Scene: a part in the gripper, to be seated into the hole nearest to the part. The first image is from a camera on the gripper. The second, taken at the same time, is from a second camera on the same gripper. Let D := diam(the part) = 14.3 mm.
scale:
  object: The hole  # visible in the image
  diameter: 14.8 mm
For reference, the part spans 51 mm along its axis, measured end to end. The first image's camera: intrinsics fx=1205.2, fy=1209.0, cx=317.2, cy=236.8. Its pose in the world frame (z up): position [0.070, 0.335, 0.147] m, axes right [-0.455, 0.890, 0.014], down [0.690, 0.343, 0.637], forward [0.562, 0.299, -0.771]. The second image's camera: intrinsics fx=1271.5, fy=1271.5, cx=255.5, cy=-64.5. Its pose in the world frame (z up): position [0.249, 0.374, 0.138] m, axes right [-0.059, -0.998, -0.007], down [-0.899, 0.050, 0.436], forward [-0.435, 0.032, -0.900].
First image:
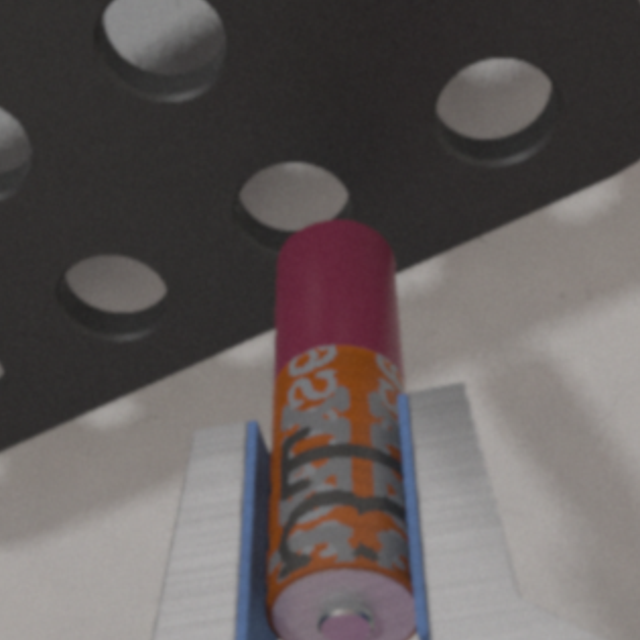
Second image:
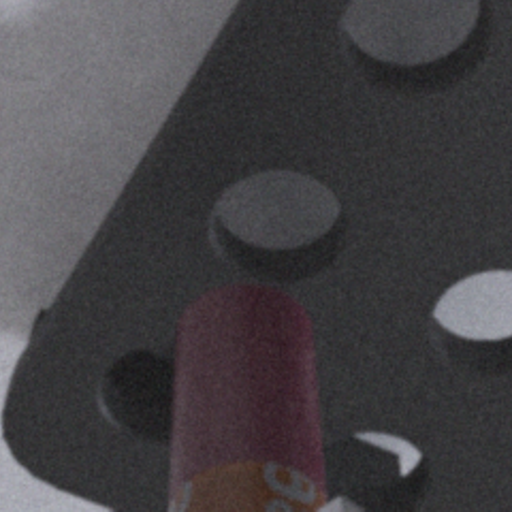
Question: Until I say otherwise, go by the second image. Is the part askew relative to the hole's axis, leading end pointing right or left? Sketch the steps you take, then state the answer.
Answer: Leading end at [244, 332]
20 mm back along its center line: [247, 494]
If it were straight, that would be at [241, 489]
The difference has a component of 6.6 px right
At about 10.95 px/mm, that's 6.6 / 10.95 = 0.6 mm
Its tail end leans asin(0.6 / 20) = 2° that way, so its leading end points left
Answer: left
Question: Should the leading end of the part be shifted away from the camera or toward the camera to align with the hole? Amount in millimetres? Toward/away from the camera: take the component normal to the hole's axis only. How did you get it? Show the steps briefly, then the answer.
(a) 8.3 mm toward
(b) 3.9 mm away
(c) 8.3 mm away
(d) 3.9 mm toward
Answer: The second image: leading end at [244, 332], hole at [278, 227]
The first image: leading end at [336, 265], hole at [293, 212]
Let g be the gap along the axis, d the offset away from the second image's camera, and s the offset to the right in the second image
s ≈ -3.7 mm
In the second image it looks 10.7 mm out along the axis: 0.63 g + 0.78 d + 0.02 s = 10.7
In the first image it looks 6.4 mm out along the axis: 0.62 g - 0.68 d - 0.39 s = 6.4
Solving: g = 12.3 mm, d = 3.9 mm
Answer: d
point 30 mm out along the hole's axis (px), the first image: [293, 380]
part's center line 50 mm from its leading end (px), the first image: [345, 616]
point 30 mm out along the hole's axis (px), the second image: [281, 438]
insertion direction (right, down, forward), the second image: [0.01, -0.44, 0.90]
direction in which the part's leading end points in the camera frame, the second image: [-0.02, -0.47, 0.88]
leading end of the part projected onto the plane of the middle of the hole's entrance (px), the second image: [246, 255]
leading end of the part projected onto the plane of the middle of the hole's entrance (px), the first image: [333, 202]
